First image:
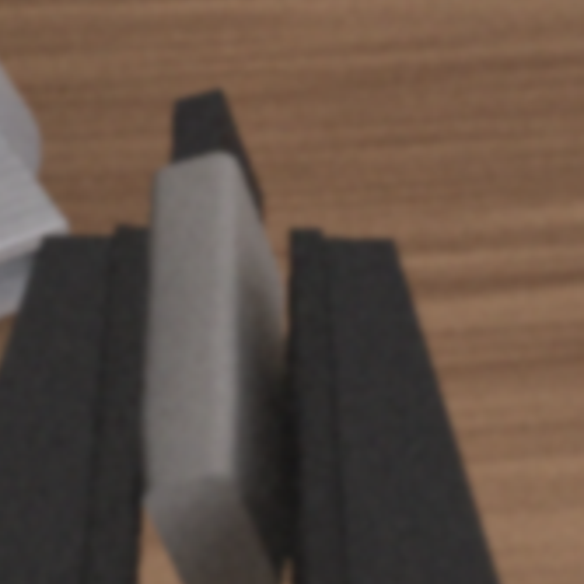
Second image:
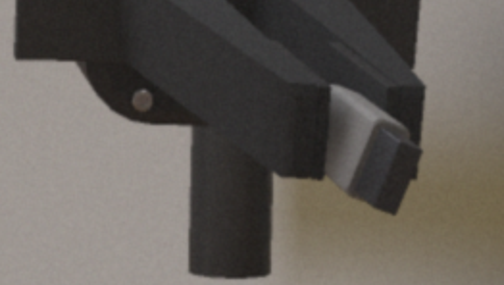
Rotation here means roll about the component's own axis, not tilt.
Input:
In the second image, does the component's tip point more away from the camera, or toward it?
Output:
Toward
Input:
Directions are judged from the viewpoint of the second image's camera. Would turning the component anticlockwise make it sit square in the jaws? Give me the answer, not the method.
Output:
Yes
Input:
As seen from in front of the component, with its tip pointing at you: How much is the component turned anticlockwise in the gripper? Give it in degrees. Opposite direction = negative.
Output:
-19
